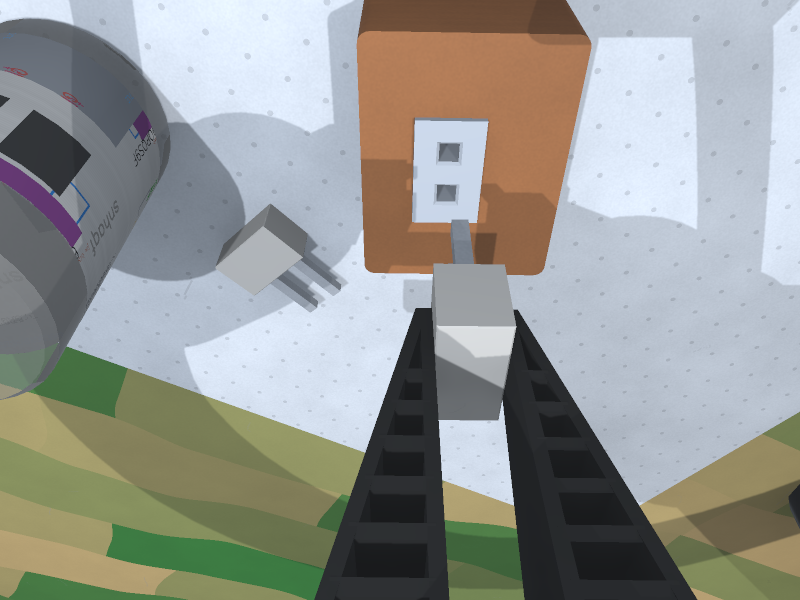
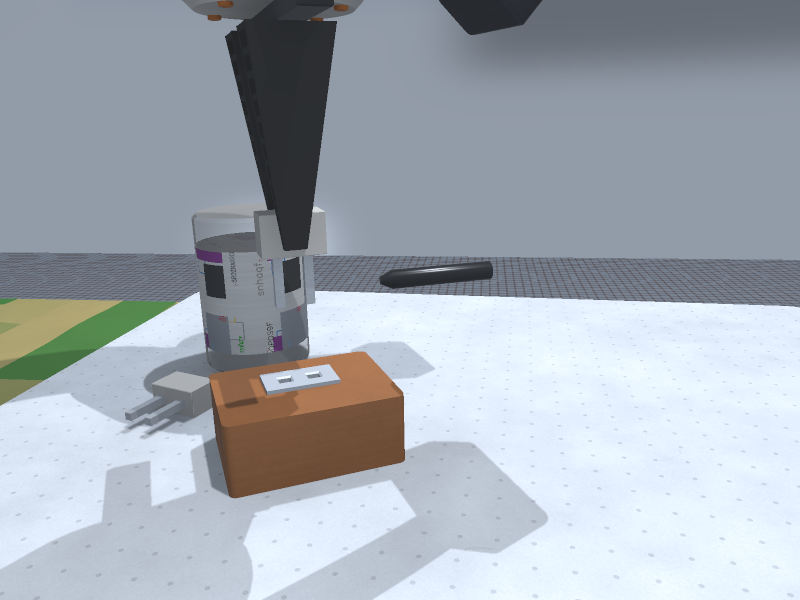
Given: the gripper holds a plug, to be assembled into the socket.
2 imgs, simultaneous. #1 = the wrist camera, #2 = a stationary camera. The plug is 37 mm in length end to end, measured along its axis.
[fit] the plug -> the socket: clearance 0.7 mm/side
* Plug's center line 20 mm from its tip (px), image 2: [291, 255]
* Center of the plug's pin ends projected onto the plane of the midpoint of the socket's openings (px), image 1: [450, 174]
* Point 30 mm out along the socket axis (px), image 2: [294, 307]
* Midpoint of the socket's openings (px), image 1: [447, 175]
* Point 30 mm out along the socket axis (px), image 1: [454, 245]
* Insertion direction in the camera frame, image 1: [0.00, -0.67, 0.74]
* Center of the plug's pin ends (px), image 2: [295, 304]
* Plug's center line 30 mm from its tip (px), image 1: [467, 347]
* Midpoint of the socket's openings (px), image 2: [299, 377]
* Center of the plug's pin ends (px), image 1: [457, 248]
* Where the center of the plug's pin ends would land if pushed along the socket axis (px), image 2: [300, 377]
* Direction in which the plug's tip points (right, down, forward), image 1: [0.00, -0.67, 0.74]
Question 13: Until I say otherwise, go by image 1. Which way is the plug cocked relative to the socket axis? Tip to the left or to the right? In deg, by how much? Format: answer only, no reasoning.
Left, 0.1°
